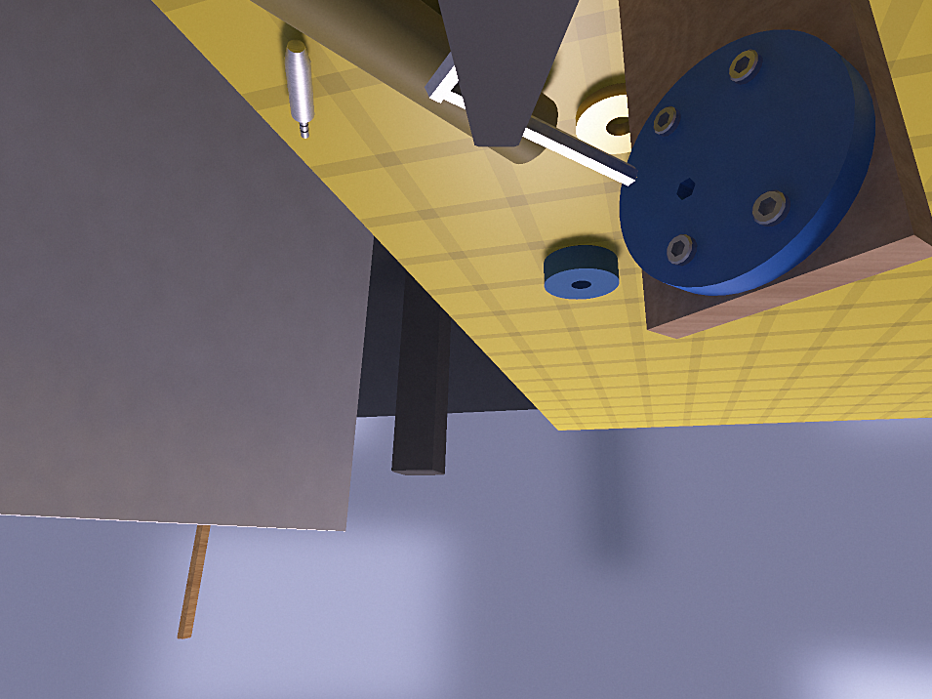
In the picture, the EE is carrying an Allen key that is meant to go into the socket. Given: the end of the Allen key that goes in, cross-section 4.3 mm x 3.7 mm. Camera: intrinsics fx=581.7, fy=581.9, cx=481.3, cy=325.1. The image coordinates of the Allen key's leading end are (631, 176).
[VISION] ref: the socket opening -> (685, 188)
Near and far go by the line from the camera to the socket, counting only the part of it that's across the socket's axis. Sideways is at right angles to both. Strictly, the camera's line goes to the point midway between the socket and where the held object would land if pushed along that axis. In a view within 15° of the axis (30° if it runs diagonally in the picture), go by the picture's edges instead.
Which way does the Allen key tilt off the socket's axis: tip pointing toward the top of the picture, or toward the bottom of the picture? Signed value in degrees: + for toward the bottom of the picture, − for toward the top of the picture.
0
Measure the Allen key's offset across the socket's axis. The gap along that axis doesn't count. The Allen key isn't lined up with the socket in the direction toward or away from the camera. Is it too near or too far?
Too far
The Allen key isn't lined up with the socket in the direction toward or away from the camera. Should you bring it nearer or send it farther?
Nearer
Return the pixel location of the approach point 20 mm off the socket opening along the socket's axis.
(620, 155)
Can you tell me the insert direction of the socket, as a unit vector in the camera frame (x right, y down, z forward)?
[0.83, 0.21, 0.51]
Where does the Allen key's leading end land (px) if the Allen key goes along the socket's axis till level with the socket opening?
(671, 195)
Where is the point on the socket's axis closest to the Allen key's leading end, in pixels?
(645, 168)
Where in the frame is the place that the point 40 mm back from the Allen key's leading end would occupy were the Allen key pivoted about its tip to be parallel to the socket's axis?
(473, 98)
